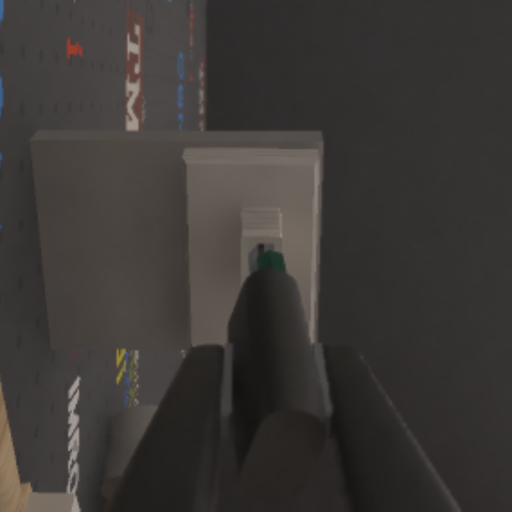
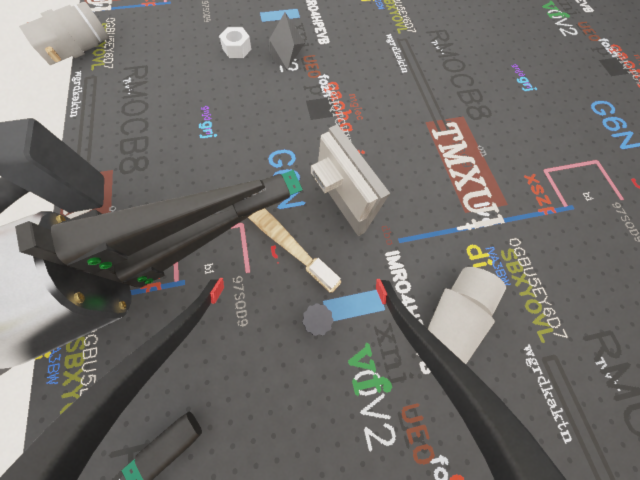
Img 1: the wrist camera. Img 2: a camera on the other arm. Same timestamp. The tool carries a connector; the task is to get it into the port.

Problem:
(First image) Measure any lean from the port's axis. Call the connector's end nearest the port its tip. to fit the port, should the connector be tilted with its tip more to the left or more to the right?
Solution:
right
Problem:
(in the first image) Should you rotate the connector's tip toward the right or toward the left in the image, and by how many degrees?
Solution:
Toward the right, 4°
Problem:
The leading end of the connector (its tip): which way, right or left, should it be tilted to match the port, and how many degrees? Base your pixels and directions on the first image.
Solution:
Right, 4°
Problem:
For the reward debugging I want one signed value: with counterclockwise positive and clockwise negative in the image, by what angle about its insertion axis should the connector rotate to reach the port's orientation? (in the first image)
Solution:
19°
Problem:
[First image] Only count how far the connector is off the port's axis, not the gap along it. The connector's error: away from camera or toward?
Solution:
Toward the camera.
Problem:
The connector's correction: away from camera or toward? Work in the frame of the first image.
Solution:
Away from the camera.
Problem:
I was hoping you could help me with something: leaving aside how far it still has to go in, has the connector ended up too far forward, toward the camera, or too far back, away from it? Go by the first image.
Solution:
forward
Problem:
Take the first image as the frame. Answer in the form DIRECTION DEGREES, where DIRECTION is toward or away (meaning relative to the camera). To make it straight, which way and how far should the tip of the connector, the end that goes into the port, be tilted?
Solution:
toward 2
